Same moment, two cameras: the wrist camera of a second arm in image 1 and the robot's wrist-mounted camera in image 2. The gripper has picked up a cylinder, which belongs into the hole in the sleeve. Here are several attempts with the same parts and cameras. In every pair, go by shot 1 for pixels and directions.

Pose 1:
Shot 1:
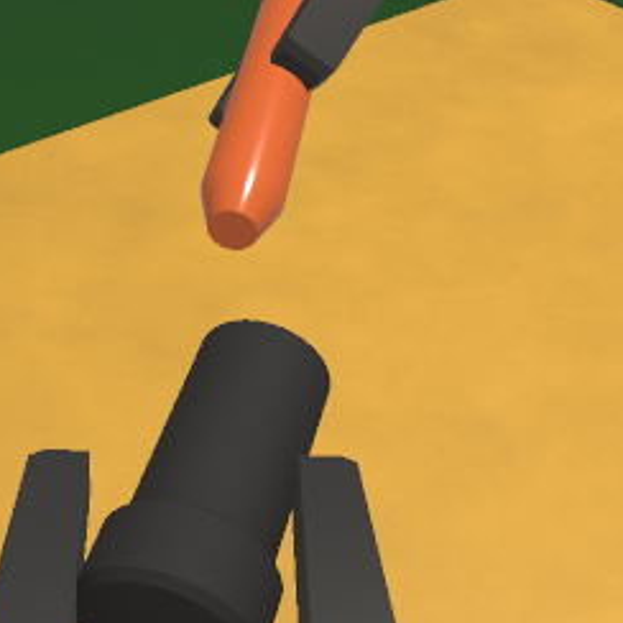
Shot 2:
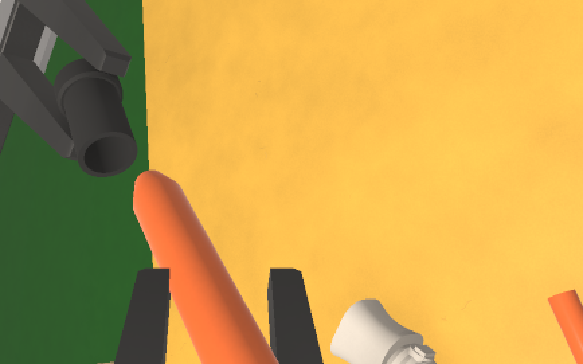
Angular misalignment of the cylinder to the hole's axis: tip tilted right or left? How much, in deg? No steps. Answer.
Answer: Right, 6 degrees
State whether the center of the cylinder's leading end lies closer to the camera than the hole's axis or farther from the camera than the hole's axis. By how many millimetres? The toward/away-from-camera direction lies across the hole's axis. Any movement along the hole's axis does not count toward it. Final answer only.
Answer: Farther, 2.9 mm
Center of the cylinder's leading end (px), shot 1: (232, 230)
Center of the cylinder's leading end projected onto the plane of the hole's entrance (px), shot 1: (175, 351)
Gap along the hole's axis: 20.5 mm

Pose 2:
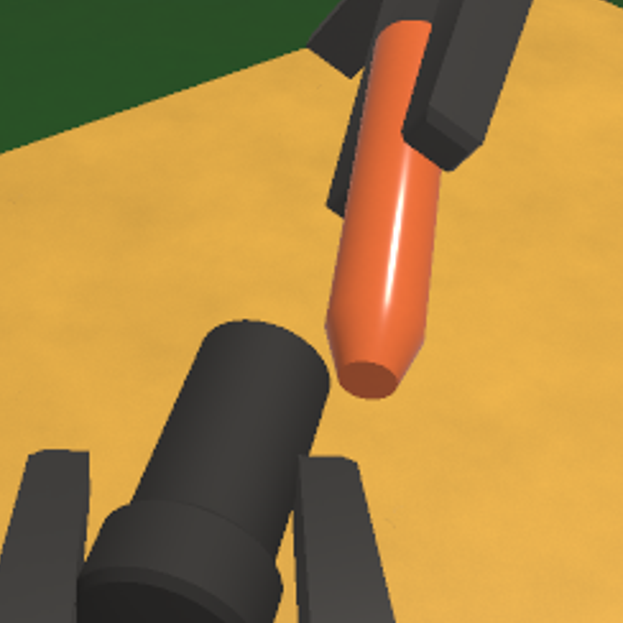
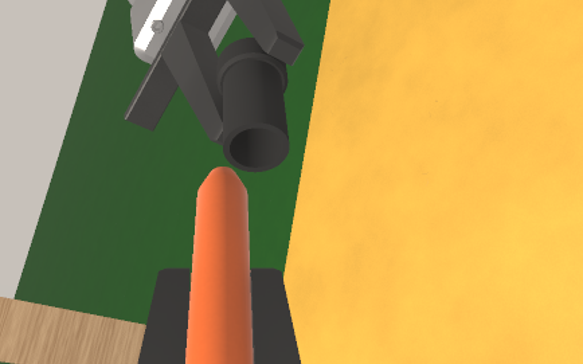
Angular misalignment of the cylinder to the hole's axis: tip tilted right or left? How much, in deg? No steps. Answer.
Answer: Right, 7 degrees
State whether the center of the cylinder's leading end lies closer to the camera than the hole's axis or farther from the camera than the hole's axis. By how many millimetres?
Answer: Closer, 3.3 mm
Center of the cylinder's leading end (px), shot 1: (367, 380)
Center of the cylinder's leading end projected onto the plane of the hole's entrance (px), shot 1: (366, 384)
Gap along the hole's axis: 0.6 mm

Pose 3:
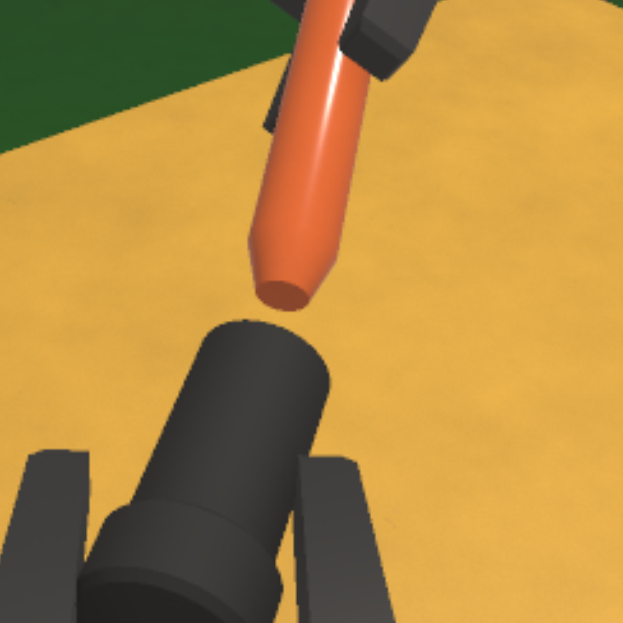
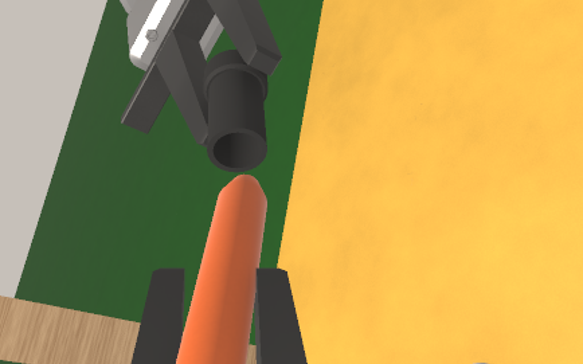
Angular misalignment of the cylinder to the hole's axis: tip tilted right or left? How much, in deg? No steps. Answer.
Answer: Right, 8 degrees
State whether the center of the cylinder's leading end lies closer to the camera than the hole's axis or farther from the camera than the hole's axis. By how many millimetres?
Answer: Farther, 1.4 mm
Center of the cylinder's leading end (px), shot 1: (282, 296)
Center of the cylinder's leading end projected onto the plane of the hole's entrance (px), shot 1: (251, 374)
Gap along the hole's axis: 12.4 mm

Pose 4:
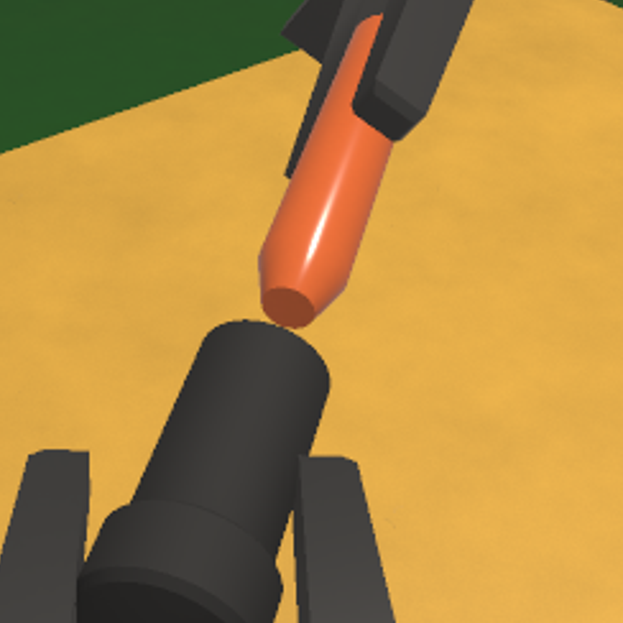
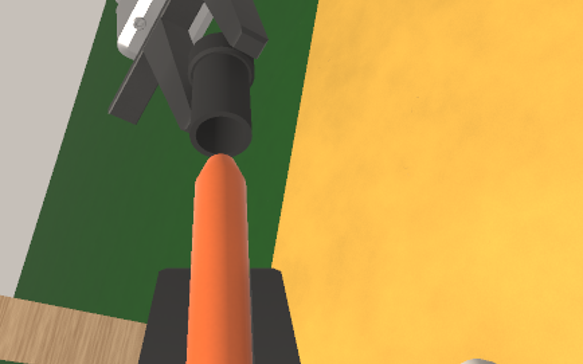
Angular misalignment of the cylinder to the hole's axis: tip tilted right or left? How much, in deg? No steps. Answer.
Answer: 0 degrees
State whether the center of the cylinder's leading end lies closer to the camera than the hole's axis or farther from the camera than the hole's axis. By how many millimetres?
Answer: 0.0 mm
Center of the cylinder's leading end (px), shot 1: (287, 308)
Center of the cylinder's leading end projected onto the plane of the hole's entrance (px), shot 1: (264, 370)
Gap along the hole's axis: 9.6 mm

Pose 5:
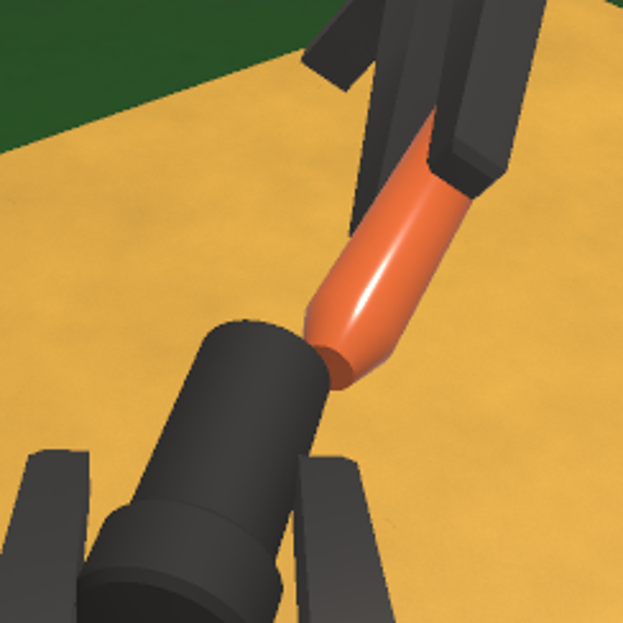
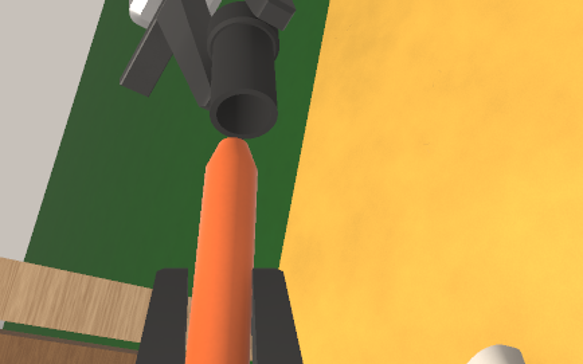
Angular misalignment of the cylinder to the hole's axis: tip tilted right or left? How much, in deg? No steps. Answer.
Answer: Left, 9 degrees
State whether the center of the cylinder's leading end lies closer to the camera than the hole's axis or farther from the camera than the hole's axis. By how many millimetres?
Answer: Farther, 0.3 mm
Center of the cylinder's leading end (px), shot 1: (326, 368)
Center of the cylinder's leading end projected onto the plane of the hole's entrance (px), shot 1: (318, 392)
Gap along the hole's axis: 3.6 mm
